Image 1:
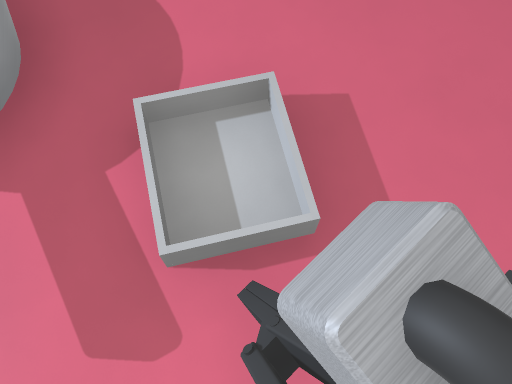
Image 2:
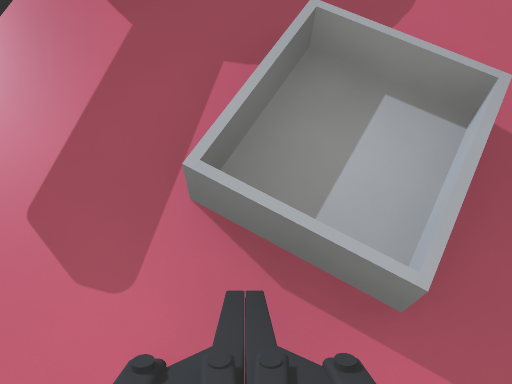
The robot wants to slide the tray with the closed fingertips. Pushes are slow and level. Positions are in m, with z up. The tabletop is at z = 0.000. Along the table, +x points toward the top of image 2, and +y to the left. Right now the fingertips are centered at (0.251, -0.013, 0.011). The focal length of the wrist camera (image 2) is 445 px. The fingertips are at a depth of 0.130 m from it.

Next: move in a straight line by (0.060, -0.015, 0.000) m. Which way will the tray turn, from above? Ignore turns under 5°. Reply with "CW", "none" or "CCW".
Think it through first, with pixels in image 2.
The push goes from (244, 322) to (290, 151).
In image 2, it goes mostly up.
The center of mass is at (349, 142). Projected to the push's height, it's at (351, 138).
The push's line passes left of the center of mass.
Pushing up, left of the center of mass, turns it clockwise.
Answer: CW

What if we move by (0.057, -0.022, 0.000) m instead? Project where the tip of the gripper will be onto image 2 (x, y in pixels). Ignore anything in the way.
(309, 159)

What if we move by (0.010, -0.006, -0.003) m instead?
(265, 292)

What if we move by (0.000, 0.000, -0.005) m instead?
(244, 325)

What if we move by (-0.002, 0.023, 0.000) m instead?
(166, 327)

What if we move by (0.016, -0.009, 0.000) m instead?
(273, 270)
